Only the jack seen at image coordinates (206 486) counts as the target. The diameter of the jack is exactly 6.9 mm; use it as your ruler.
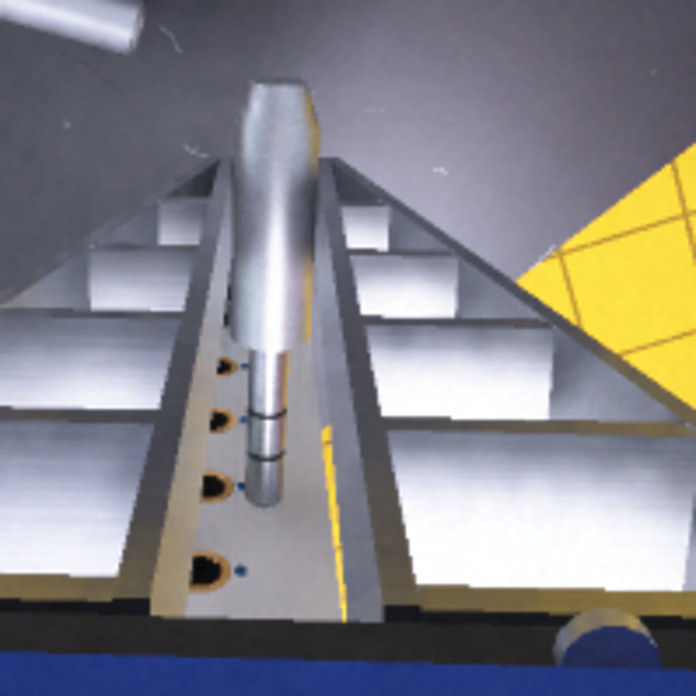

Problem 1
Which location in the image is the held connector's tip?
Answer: [263, 500]
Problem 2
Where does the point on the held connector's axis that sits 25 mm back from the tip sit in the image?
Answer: [268, 362]
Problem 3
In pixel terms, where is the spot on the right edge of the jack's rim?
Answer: [226, 487]
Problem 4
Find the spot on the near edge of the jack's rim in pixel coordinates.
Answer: [205, 498]
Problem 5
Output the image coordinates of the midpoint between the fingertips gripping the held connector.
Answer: [274, 199]
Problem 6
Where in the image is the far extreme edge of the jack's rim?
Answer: [207, 475]
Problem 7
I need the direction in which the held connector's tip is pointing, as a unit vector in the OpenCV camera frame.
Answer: [-0.03, 0.97, 0.23]
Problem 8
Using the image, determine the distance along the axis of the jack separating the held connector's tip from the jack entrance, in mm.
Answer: 1.7
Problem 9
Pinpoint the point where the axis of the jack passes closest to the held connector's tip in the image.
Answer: [206, 478]
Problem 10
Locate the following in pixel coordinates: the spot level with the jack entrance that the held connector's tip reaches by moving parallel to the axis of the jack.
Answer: [263, 509]
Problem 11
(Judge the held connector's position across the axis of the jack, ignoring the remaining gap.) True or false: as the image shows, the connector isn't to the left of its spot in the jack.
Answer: True
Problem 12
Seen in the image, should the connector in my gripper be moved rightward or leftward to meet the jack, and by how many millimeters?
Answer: Leftward, 9.7 mm
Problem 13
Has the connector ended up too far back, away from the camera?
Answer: No
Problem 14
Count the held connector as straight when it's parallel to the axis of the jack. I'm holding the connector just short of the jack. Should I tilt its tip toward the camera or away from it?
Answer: Away from the camera.
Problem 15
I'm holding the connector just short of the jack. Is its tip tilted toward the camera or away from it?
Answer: Toward the camera.
